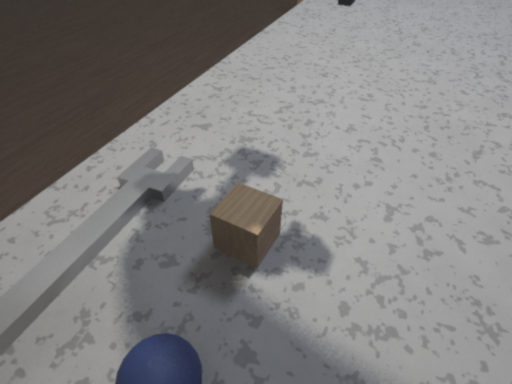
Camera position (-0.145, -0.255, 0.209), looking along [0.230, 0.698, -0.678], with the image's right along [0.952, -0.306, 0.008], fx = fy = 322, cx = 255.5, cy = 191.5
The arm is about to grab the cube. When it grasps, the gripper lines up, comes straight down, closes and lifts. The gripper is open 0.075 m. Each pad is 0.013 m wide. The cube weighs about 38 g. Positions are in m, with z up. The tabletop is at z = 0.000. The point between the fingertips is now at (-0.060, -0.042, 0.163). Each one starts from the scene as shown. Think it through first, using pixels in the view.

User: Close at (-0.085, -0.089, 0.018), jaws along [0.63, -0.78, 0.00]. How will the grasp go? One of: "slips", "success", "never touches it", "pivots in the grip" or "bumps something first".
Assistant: Open fingertips: (224, 199) and (303, 237)
Their height above the table: 0.018 m
Way in: clear.
The fingers overlap it by 0.022 m from their tips.
Width at the pads: 0.039 m
Once gripped, the pads press on it head-on.
Weight: about 38 g
Center of mass: (247, 224), 0.016 m horizontally from the middle of where it's gripped
The pads can hold that.
Answer: success

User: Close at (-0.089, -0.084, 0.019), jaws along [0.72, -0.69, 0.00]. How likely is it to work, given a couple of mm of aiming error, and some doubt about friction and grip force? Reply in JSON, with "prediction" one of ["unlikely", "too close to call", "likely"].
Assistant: Open fingertips: (216, 199) and (299, 229)
Their height above the table: 0.019 m
Way in: clear.
The fingers overlap it by 0.021 m from their tips.
Width at the pads: 0.040 m
Once gripped, the pads press on it head-on.
Weight: about 38 g
Center of mass: (247, 224), 0.016 m horizontally from the middle of where it's gripped
The pads can hold that.
Answer: {"prediction": "likely"}

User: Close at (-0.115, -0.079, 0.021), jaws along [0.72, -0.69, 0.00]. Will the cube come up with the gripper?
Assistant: Open fingertips: (183, 199) and (264, 229)
Their height above the table: 0.021 m
Way in: a finger hits the cube at (269, 208).
Answer: No.
